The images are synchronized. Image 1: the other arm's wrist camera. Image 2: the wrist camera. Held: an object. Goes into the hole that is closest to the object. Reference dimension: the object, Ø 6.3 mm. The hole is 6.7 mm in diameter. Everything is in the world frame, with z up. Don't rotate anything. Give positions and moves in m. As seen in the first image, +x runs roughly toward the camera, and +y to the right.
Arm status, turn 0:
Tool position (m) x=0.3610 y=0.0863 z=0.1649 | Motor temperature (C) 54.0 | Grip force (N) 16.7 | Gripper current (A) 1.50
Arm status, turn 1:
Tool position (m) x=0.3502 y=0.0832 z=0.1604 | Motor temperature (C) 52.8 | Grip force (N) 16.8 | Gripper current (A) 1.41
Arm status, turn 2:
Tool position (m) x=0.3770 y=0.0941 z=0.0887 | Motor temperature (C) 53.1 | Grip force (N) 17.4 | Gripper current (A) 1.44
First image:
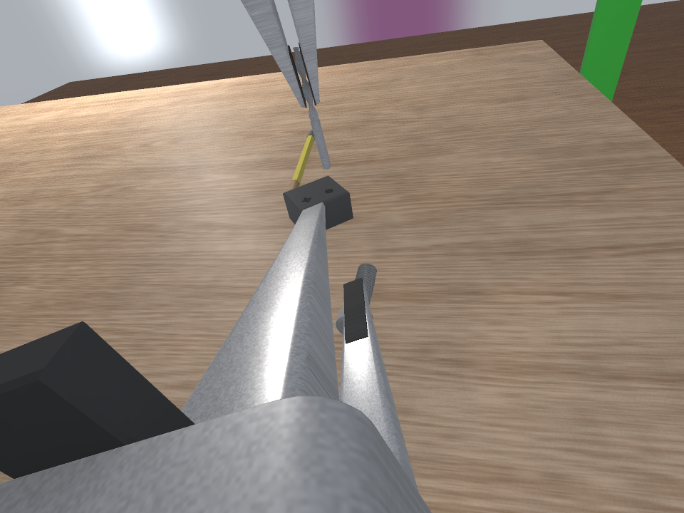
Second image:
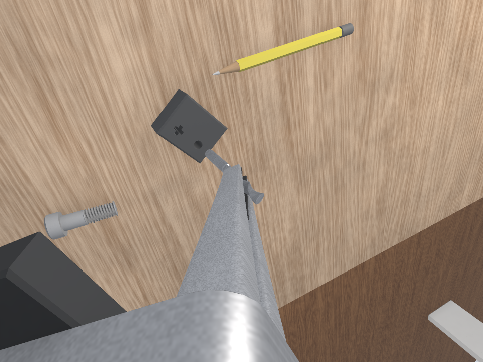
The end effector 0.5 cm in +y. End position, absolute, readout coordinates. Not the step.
x=0.3770 y=0.0991 z=0.0887
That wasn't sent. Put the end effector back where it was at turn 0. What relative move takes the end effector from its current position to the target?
x=-0.0160 y=-0.0078 z=0.0762
